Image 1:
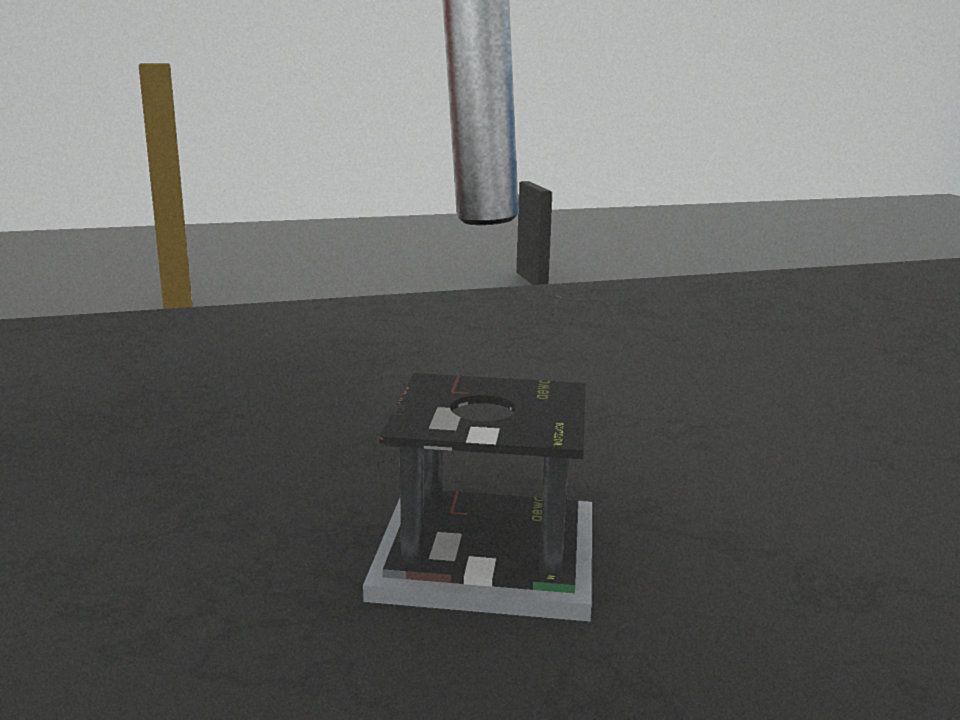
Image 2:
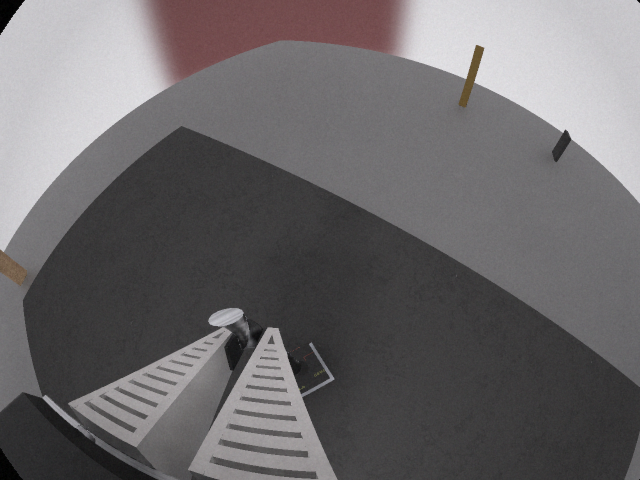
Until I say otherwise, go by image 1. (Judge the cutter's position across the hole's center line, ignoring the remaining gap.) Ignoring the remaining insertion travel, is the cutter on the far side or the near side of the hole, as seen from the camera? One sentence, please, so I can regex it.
It is on the near side.
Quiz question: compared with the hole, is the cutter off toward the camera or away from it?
Toward it
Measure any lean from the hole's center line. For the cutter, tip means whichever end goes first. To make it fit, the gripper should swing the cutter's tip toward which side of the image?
Left
